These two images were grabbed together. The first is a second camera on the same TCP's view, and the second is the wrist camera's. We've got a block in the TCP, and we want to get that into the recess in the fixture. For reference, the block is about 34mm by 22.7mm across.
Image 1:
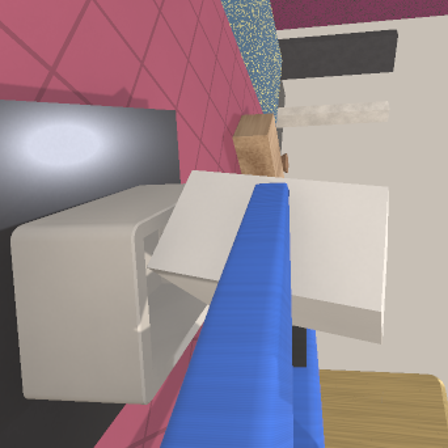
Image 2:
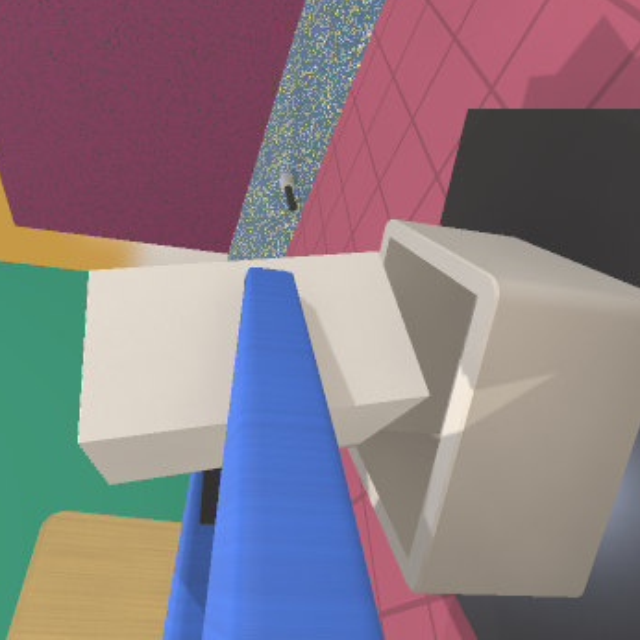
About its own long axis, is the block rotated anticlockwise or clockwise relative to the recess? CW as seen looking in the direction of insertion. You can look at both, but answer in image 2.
clockwise
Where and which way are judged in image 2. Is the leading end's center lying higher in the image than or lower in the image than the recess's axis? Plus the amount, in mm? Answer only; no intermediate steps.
higher, 3 mm
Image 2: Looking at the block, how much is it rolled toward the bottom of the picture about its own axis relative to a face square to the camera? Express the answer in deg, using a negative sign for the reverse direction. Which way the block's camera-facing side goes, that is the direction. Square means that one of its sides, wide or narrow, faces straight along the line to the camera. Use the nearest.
-17.2
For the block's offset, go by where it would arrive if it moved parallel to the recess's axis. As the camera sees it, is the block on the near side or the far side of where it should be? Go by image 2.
the far side
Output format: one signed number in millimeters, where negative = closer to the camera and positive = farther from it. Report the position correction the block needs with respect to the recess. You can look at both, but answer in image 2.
-5
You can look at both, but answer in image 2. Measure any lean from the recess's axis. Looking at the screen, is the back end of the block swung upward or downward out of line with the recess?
downward
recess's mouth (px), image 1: (192, 266)
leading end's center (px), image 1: (203, 243)
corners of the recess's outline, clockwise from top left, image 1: (143, 238), (216, 193), (222, 283), (153, 381)
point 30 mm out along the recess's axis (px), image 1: (308, 265)
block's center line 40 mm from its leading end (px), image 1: (362, 268)
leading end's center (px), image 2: (366, 356)
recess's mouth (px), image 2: (397, 376)
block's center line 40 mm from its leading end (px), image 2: (132, 383)
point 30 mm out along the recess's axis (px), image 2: (218, 358)
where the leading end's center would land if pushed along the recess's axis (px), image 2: (384, 358)
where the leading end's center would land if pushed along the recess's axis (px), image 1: (190, 244)
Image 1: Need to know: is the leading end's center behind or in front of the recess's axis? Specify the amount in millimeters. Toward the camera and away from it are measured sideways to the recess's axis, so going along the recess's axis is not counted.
in front, 2 mm
